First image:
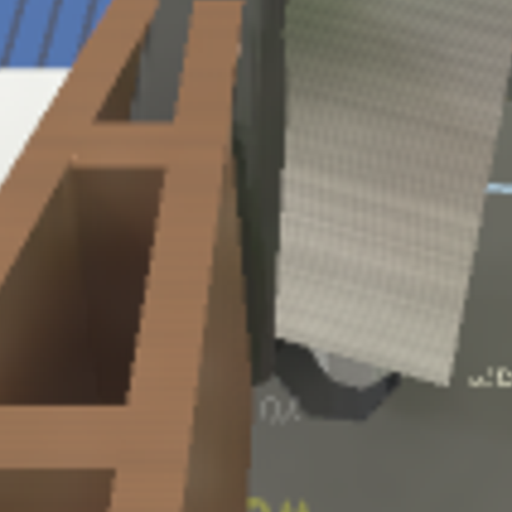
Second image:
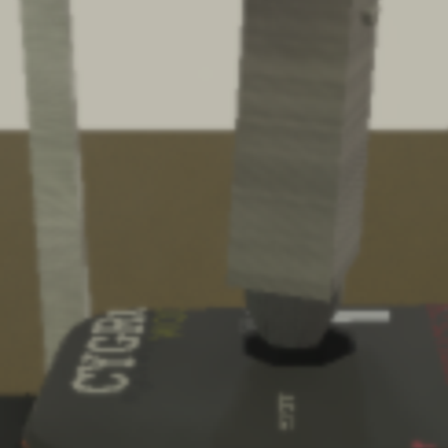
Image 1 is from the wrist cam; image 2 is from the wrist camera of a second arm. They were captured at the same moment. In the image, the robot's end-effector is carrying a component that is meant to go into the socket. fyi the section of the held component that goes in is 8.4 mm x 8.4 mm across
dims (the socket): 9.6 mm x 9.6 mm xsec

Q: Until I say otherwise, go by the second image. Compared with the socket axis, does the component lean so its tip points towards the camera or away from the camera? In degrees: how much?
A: Towards, 1 degree
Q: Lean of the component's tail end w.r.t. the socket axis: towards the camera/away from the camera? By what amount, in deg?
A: Away, 1 degree
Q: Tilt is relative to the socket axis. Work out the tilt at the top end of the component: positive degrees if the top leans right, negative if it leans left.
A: +6°
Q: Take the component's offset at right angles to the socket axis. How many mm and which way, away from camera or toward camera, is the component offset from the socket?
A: 1.3 mm toward the camera.
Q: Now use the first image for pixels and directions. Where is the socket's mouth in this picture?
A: (335, 350)
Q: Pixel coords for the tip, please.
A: (354, 353)
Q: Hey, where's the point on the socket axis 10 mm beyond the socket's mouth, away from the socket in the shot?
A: (350, 285)
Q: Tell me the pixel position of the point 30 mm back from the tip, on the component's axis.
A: (392, 97)
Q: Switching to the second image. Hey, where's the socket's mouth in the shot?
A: (298, 342)
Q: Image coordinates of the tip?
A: (291, 336)
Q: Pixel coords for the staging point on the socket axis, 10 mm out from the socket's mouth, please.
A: (295, 237)
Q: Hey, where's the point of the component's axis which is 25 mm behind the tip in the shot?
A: (310, 60)
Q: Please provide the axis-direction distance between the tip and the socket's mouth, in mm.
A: 1.2 mm
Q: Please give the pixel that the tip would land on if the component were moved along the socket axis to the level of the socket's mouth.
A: (291, 348)
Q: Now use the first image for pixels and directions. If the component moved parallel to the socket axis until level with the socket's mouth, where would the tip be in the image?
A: (352, 360)
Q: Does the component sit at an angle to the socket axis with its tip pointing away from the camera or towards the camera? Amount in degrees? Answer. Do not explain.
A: Towards, 5 degrees
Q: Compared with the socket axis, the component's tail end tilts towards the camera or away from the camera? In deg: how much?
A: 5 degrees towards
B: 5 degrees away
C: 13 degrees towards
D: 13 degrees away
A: B
